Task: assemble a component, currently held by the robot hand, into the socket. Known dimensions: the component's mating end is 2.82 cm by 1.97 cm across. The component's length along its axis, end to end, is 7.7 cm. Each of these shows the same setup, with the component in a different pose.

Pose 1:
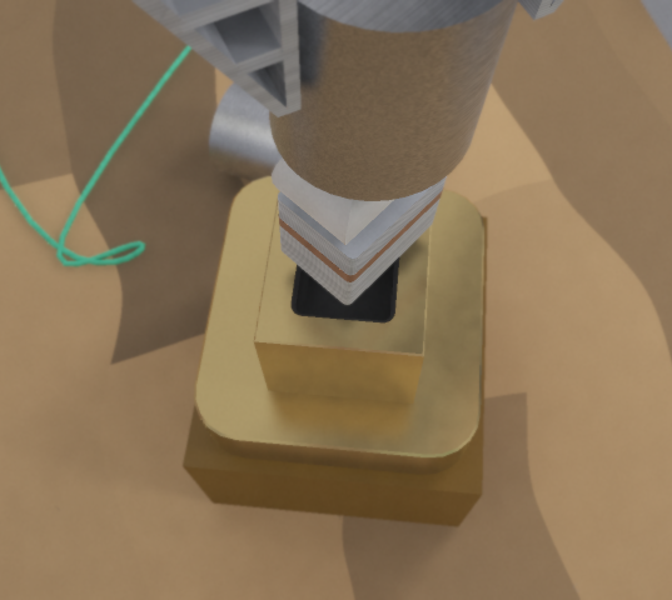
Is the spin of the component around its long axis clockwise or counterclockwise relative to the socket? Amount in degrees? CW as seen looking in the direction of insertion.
clockwise, 37 degrees
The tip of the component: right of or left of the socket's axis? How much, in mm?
right, 1.9 mm
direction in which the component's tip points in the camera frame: [-0.06, 0.42, 0.91]

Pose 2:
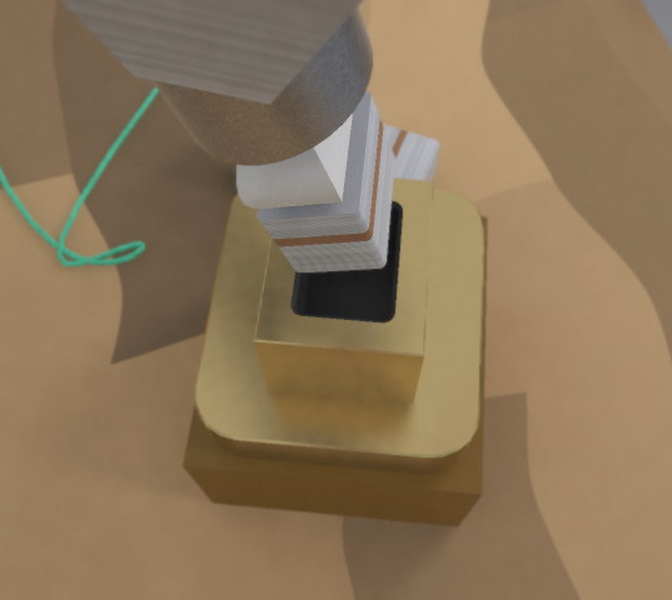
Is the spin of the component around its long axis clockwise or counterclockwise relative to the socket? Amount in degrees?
0 degrees
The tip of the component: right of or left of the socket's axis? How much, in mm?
left, 0.2 mm
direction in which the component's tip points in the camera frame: [0.27, 0.45, 0.85]

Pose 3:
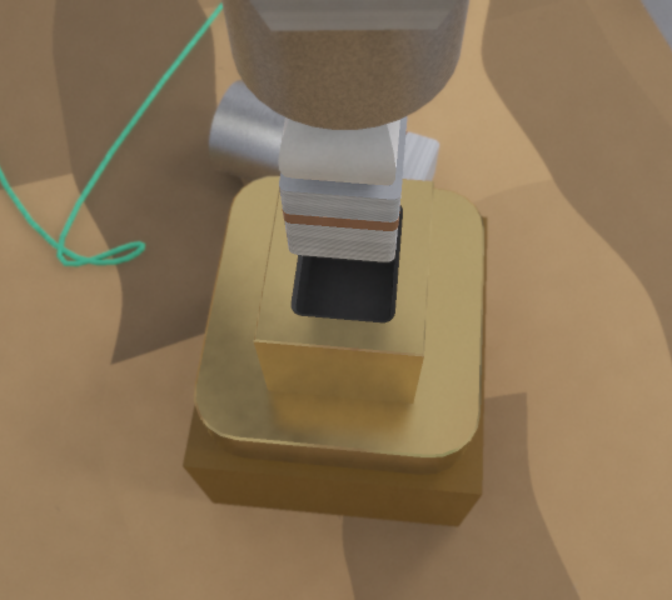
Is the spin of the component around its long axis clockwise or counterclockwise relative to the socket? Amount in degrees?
0 degrees
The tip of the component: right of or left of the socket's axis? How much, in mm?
0.0 mm
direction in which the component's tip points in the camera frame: [0.00, 0.45, 0.90]

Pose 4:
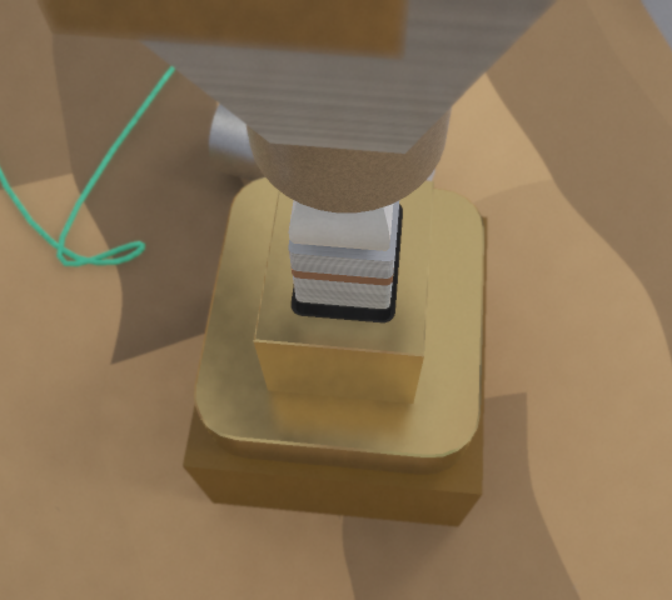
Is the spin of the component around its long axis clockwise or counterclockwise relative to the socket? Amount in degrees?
0 degrees
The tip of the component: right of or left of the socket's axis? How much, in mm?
0.0 mm
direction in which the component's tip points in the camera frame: [-0.01, 0.44, 0.90]

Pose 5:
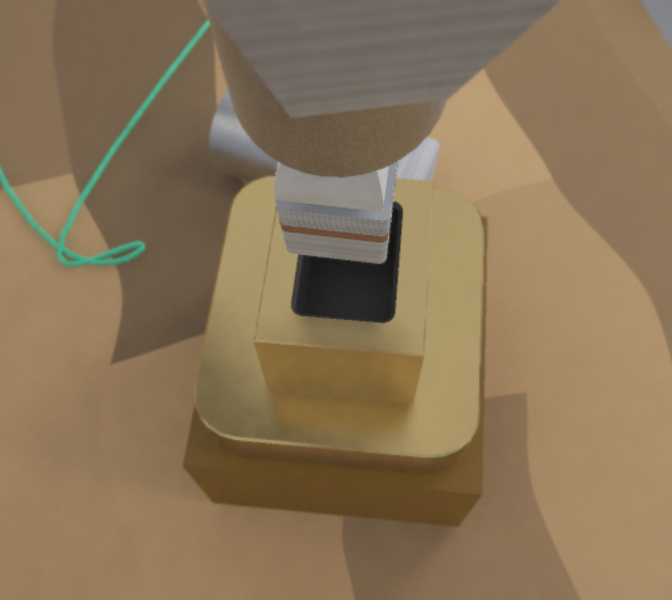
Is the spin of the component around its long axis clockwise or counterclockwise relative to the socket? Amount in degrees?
clockwise, 2 degrees
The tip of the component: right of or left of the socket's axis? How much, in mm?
left, 0.7 mm
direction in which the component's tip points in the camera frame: [0.00, 0.31, 0.95]

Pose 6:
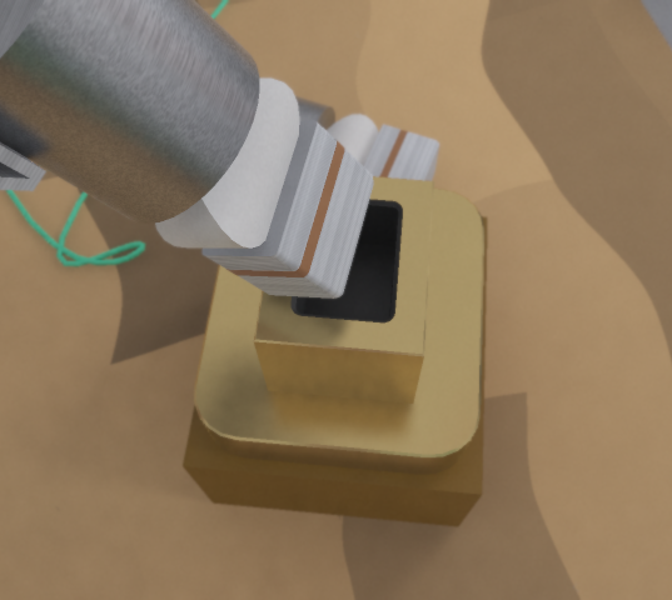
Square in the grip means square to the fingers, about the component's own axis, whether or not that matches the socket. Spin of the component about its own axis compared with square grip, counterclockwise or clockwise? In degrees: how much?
counterclockwise, 22 degrees
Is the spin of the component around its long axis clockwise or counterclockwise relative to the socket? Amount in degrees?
clockwise, 12 degrees
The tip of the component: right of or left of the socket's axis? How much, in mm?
left, 5.4 mm
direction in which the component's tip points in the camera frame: [0.54, 0.37, 0.76]

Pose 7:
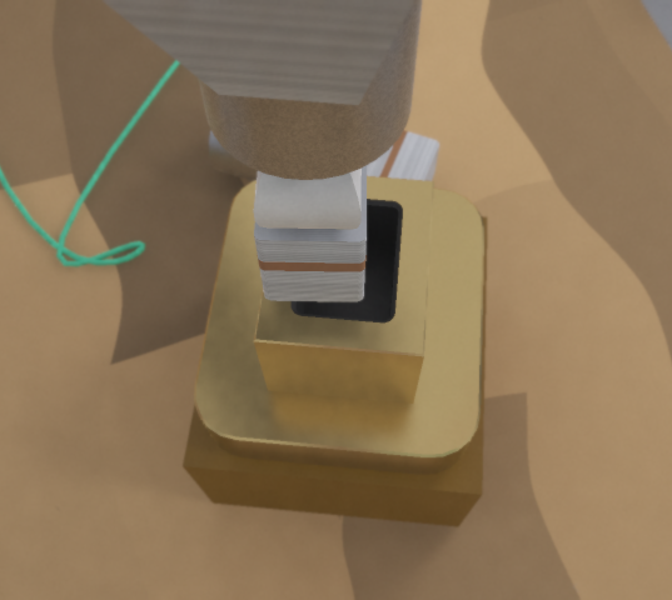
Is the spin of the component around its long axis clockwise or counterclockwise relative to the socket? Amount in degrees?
counterclockwise, 5 degrees
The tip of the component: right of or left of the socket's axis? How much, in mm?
left, 6.8 mm
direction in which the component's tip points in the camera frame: [-0.01, 0.52, 0.86]
